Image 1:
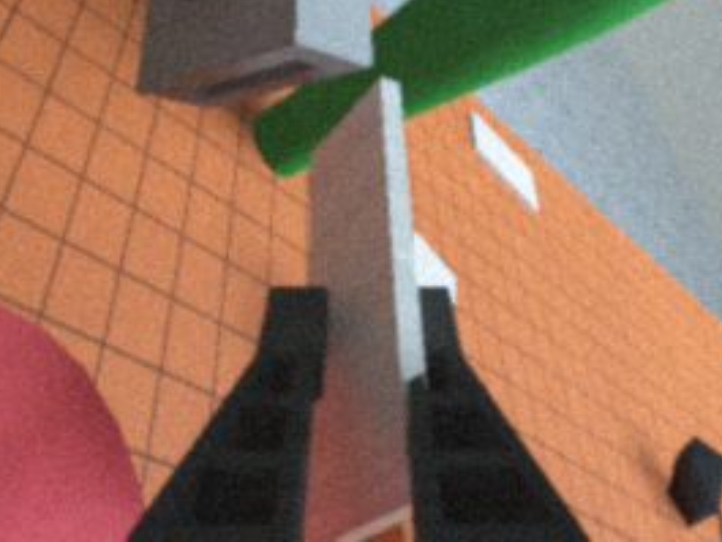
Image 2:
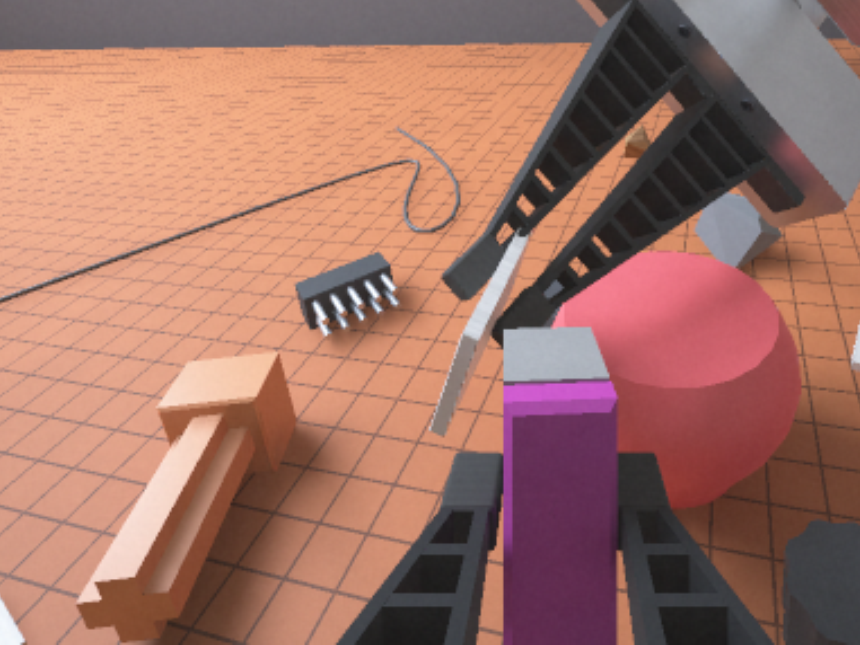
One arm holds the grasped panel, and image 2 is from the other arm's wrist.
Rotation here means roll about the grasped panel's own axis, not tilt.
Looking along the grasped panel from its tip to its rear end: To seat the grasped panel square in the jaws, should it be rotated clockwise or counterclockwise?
clockwise
